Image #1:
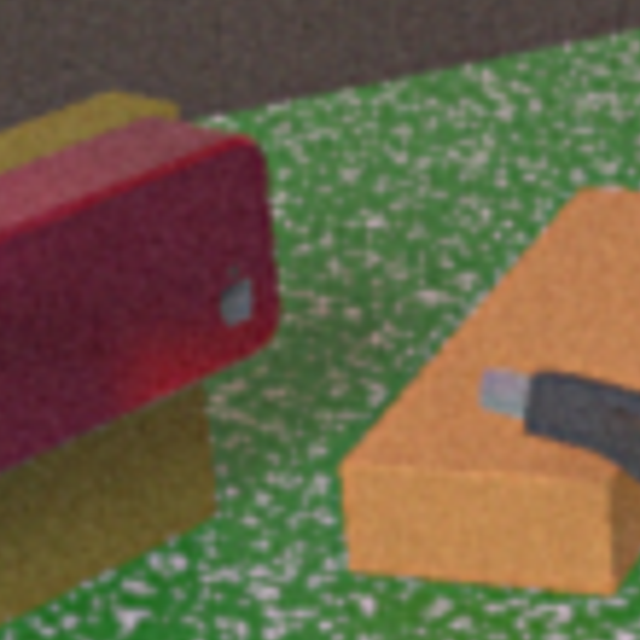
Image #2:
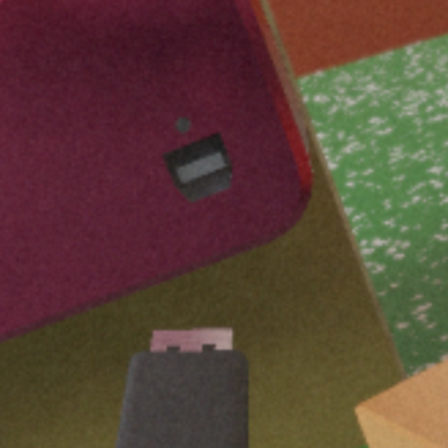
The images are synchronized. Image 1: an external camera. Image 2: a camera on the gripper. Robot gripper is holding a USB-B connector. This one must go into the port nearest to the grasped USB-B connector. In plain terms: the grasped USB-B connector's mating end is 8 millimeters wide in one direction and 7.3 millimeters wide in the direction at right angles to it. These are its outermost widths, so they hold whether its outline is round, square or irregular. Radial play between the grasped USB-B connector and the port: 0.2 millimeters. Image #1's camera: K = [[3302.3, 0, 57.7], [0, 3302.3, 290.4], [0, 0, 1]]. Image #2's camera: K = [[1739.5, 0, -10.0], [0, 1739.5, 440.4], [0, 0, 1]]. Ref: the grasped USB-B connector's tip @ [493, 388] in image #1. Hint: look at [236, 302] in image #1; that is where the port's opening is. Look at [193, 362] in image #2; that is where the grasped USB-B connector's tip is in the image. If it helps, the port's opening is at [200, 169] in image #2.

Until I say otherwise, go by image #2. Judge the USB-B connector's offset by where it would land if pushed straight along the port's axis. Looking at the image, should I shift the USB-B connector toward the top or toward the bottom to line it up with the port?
Shift it toward the top of the image.
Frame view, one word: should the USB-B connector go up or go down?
up
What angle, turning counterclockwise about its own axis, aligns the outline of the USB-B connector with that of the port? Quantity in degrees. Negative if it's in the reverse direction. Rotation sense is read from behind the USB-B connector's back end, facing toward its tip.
+20
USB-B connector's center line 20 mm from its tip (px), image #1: [579, 411]
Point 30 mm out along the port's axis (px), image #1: [349, 331]
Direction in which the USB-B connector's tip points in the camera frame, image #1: [-0.68, -0.18, 0.71]
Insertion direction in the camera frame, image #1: [-0.68, -0.18, 0.71]
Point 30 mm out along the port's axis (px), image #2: [195, 230]
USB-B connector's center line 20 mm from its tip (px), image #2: [187, 437]
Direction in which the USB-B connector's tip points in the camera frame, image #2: [0.13, -0.39, 0.91]
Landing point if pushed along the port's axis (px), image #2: [206, 194]
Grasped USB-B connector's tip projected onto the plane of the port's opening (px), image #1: [236, 320]
